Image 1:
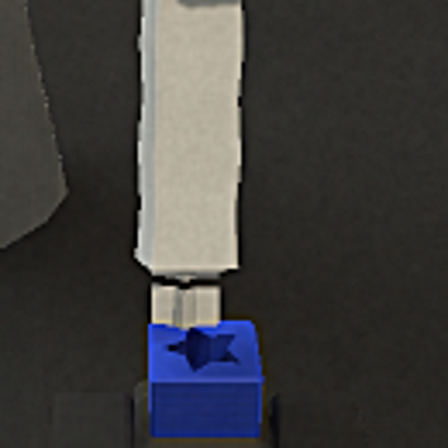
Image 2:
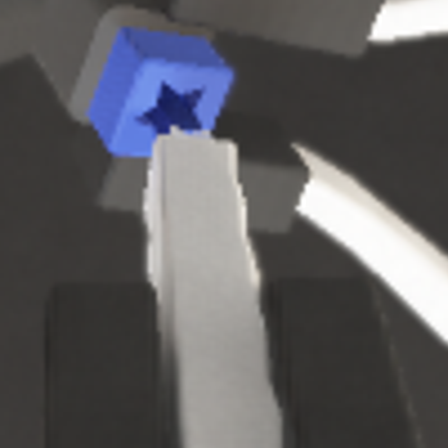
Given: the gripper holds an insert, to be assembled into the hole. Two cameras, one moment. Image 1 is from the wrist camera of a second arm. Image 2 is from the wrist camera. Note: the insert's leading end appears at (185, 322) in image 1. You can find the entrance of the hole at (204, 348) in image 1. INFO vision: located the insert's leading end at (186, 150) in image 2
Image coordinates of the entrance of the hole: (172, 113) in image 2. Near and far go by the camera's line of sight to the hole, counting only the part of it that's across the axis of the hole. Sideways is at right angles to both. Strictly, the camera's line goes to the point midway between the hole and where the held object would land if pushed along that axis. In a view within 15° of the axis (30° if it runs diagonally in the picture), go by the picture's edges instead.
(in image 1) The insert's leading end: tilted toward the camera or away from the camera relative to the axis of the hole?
Toward
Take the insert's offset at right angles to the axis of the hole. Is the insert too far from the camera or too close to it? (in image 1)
Too close to the camera, by 0.9 mm.
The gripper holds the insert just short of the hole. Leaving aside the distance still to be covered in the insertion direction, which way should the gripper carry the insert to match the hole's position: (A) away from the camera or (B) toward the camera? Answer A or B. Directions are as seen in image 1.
A
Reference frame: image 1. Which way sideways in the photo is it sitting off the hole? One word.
left
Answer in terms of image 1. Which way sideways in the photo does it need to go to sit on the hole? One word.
right
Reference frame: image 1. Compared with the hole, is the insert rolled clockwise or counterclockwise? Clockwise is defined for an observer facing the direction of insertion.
Counterclockwise
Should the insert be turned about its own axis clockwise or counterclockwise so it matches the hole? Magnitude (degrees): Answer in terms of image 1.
11 deg clockwise
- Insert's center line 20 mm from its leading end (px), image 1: (189, 126)
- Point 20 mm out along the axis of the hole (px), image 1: (208, 176)
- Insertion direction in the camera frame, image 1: [0.01, 0.91, 0.41]
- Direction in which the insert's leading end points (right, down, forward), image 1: [-0.02, 1.00, 0.06]
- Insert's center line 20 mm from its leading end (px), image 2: (198, 250)
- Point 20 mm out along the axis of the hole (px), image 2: (251, 226)
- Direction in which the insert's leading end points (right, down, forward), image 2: [0.00, -0.31, 0.95]
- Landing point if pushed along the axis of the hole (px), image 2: (172, 131)
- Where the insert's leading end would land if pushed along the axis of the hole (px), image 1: (184, 352)
